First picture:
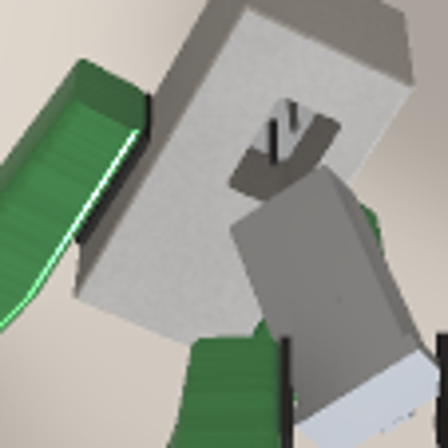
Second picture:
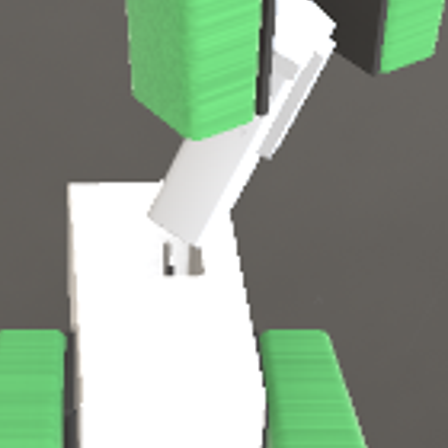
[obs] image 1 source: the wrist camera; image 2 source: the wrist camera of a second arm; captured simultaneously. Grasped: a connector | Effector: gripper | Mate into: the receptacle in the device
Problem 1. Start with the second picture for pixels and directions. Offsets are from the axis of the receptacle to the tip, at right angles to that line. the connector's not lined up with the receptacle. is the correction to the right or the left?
to the left
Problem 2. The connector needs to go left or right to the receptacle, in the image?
Left
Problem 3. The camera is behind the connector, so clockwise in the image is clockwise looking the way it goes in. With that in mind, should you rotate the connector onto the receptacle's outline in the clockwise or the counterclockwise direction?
Rotate it in the counterclockwise direction.
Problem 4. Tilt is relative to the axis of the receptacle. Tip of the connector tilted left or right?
Left
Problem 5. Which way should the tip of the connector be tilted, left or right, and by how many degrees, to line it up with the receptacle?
Right, 21 degrees
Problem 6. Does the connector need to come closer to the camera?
No.
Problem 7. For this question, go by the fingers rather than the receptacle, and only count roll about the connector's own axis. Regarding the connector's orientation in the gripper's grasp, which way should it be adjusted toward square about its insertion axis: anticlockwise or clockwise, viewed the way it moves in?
Clockwise
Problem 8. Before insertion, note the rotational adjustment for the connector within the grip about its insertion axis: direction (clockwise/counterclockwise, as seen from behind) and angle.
Clockwise, 30°
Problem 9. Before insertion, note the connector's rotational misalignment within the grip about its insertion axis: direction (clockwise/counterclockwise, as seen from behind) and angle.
Counterclockwise, 30°
